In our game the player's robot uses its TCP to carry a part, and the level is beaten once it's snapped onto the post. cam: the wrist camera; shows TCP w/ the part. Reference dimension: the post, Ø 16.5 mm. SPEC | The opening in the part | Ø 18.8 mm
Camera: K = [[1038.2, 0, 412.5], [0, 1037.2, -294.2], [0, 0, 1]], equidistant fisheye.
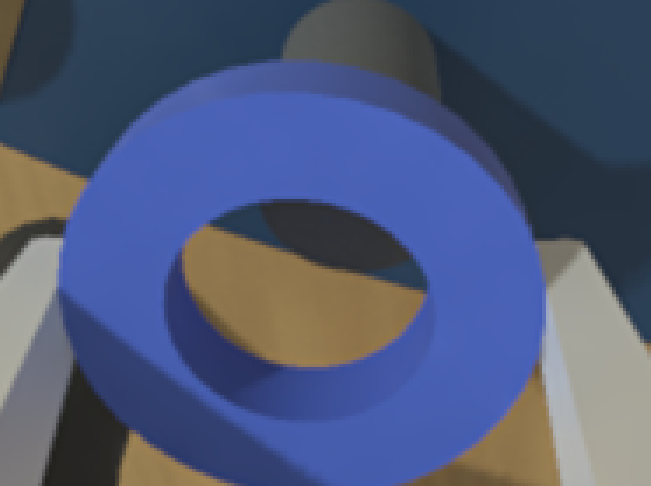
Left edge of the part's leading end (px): (86, 241)
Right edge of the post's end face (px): (453, 201)
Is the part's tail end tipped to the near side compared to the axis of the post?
Yes
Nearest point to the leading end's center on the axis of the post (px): (354, 266)
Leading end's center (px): (305, 267)
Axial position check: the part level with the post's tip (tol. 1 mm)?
No
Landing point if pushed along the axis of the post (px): (312, 198)
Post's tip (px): (355, 197)
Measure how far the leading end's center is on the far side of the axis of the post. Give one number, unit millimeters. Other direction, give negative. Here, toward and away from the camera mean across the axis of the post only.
0.4
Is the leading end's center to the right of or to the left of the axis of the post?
Left
